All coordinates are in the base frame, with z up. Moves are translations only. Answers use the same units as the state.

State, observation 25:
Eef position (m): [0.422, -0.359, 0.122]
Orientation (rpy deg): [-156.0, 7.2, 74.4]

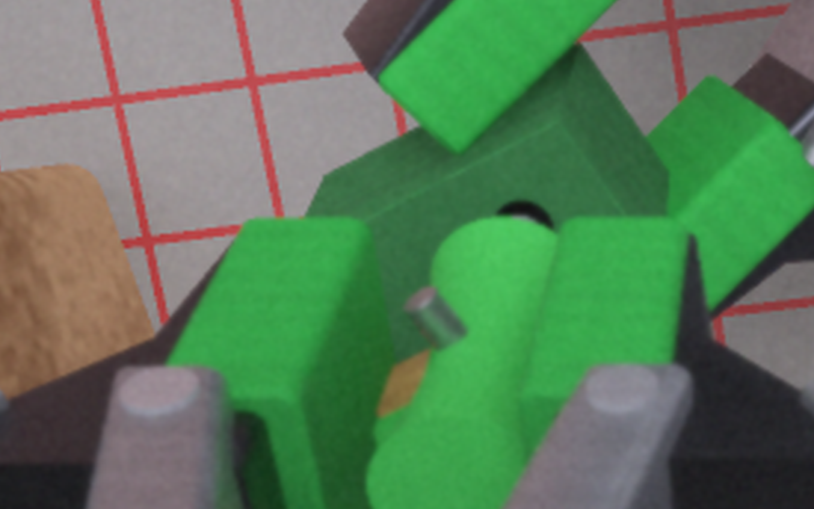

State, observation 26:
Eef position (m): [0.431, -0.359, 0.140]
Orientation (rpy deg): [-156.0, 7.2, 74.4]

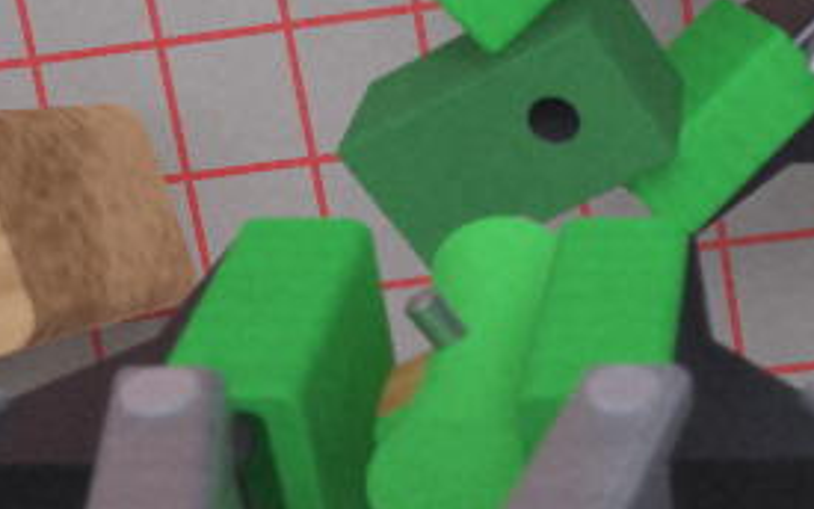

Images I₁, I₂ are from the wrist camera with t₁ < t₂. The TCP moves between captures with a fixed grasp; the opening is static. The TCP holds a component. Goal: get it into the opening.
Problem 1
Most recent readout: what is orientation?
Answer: [-156.0, 7.2, 74.4]

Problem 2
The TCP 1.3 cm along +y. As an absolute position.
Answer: [0.431, -0.346, 0.140]

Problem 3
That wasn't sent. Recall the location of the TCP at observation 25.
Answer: [0.422, -0.359, 0.122]
